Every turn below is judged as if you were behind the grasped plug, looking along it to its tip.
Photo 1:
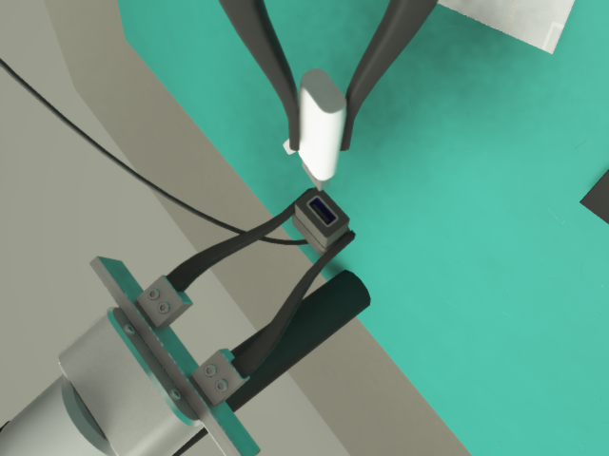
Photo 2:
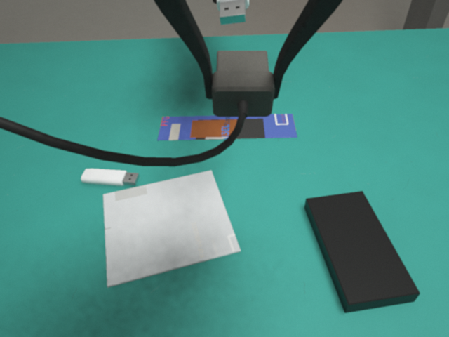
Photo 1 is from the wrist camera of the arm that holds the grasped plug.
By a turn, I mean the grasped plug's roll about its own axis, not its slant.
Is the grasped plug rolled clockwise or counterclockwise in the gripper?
Counterclockwise

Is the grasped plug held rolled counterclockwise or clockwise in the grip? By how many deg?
31.7° counterclockwise
